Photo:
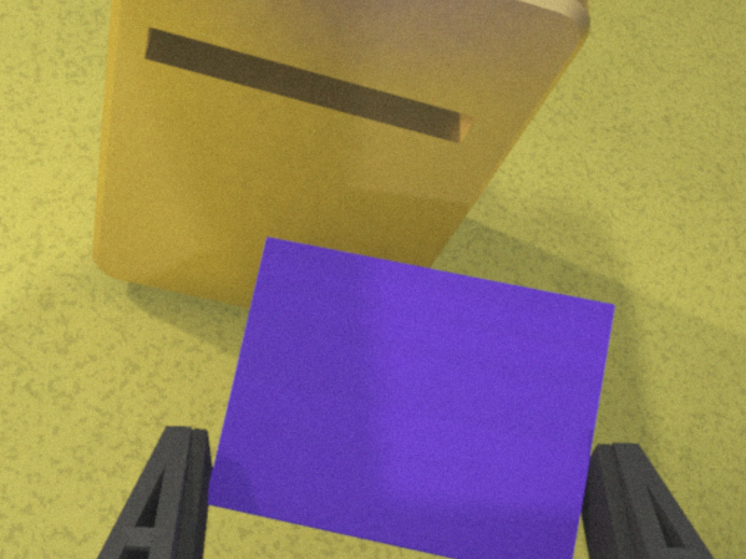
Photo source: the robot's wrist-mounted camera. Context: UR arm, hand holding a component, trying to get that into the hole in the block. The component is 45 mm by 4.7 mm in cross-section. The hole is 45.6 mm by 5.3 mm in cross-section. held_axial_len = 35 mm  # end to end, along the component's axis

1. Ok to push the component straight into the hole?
Not yet. Swing the component's back end 8° right and 19° closer to the camera, pivoting on its leading end. Twist it 14° clockwise, as seen from its back end. Move the component 17.8 mm left and 8.4 mm closer to the camera. Then slide it straight in.
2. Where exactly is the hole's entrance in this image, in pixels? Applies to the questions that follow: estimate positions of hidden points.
(313,88)
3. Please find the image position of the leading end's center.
(436,275)
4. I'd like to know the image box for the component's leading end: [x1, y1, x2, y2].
[266, 236, 615, 313]
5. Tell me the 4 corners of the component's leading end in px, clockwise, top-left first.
(266,236), (615,304), (603,313), (269,248)
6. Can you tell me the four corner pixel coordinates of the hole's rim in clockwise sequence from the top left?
(148,26), (476,117), (460,143), (144,58)
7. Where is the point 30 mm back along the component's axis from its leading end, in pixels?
(390,501)
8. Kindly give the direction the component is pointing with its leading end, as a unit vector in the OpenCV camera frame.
[0.21, -0.97, 0.15]
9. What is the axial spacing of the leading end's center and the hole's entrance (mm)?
24.0 mm
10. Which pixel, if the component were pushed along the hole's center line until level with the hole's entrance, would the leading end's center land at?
(438,139)
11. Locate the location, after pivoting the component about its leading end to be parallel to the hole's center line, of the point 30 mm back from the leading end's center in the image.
(433,489)
